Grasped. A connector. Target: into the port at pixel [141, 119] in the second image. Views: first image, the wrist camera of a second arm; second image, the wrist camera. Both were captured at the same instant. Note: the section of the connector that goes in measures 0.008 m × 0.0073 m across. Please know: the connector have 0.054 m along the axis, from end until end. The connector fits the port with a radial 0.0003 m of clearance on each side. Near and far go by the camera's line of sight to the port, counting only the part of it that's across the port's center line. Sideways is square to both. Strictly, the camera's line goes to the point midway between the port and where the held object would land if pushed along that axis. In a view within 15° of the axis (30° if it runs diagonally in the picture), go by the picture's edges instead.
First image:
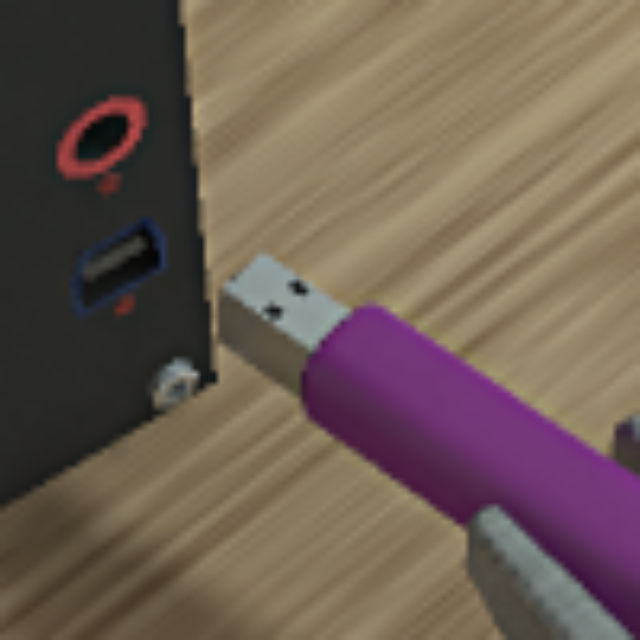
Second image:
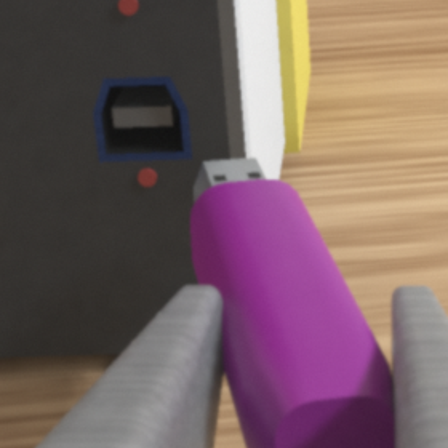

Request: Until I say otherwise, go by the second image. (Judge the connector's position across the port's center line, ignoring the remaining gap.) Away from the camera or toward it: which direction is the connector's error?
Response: Away from the camera.
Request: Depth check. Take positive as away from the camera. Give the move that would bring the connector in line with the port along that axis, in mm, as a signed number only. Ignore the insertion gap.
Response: -2.2
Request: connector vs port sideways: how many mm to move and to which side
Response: 11.5 mm, left
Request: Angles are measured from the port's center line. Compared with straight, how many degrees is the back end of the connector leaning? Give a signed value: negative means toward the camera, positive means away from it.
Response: -7°
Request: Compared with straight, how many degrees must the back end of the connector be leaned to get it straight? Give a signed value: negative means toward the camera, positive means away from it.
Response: +7°
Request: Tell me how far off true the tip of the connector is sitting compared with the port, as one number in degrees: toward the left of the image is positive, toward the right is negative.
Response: 12°
